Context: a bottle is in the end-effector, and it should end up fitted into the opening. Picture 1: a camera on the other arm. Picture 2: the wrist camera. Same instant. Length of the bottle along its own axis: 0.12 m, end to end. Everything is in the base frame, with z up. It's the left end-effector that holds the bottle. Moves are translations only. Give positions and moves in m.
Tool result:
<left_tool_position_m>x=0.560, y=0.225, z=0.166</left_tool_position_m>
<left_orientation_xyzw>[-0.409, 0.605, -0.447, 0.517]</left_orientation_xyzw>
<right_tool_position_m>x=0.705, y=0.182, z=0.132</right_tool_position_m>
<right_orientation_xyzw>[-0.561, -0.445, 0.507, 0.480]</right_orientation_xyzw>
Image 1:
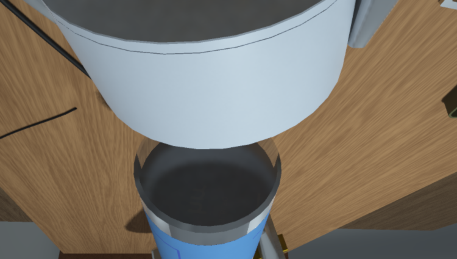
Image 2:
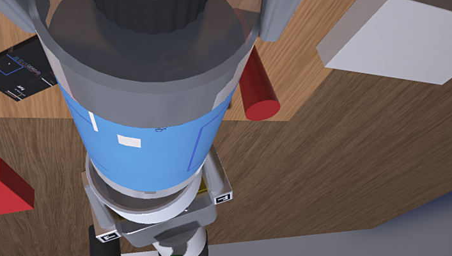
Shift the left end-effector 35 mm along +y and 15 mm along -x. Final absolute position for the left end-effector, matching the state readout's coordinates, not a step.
x=0.545, y=0.260, z=0.166
